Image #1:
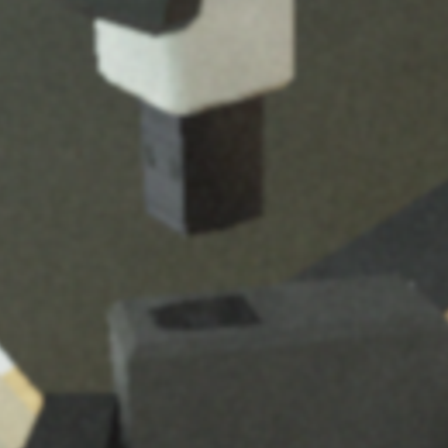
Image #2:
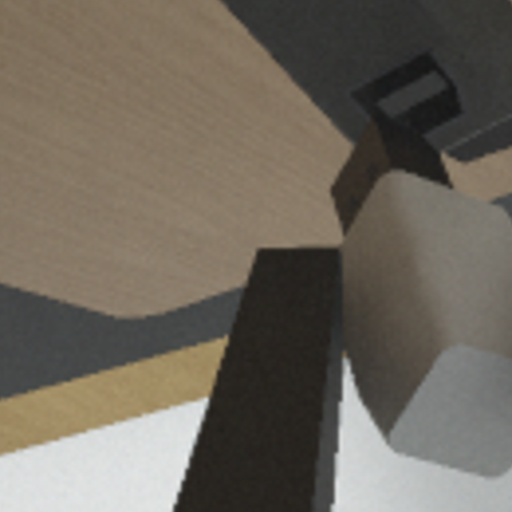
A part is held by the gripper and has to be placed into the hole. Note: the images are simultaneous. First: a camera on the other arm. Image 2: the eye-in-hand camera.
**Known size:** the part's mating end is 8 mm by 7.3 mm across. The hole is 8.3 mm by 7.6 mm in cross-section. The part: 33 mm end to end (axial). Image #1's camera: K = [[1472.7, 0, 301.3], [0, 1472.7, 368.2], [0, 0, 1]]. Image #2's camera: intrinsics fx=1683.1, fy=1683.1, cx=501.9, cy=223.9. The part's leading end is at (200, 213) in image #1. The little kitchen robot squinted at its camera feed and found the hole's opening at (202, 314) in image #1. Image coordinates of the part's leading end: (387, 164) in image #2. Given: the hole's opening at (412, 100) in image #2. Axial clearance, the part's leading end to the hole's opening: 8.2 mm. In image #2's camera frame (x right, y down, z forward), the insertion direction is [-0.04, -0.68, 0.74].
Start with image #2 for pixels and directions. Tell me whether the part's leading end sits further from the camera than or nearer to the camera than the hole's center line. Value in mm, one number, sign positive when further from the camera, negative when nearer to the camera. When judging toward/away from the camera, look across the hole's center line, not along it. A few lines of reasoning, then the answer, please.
Image #2: tip at (387, 164), hole at (412, 100)
Image #1: tip at (200, 213), hole at (202, 314)
Let g be the gap along the axis, d the offset away from image #2's camera, and s the offset to the right in image #2
s ≈ -2.1 mm
In image #2 it looks 5.5 mm out along the axis: 0.62 g + 0.78 d + 0.01 s = 5.5
In image #1 it looks 8.4 mm out along the axis: 0.96 g + 0.13 d - 0.25 s = 8.4
Solving: g = 8.1 mm, d = 0.6 mm
Final answer: +0.6
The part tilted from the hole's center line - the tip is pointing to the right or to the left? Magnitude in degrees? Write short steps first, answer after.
Tip at (387, 164)
30 mm back along its center line: (466, 384)
If it were straight, that would be at (383, 431)
The difference has a component of 82.4 px to the right
At about 13.8 px/mm, that's 82.4 / 13.8 = 6.0 mm
Its rear end leans asin(6.0 / 30) = 12° that way, so its tip points to the left
Final answer: 12° left
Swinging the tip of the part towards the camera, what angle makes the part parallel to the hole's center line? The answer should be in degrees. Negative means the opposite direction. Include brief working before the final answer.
Tip at (387, 164)
30 mm back along its center line: (466, 384)
If it were straight, that would be at (383, 431)
The difference has a component of 37.5 px nearer to the camera
At about 9.15 px/mm, that's 37.5 / 9.15 = 4.1 mm
Its rear end leans asin(4.1 / 30) = 8° that way, so its tip points further from the camera
Final answer: +8
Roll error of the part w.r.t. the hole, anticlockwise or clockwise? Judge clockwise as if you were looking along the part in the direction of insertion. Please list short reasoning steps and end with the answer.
Across its tip, its midline runs from (350, 151) to (423, 177)
Matched to the hole, that would run from (363, 137) to (411, 190)
So it's rolled about 26° anticlockwise
Final answer: Anticlockwise
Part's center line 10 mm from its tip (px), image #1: (197, 102)
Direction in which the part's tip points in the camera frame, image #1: [-0.01, 0.85, 0.53]
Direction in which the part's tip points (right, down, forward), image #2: [-0.24, -0.56, 0.79]
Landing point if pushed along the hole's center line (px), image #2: (388, 105)
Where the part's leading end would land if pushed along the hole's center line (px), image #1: (206, 306)
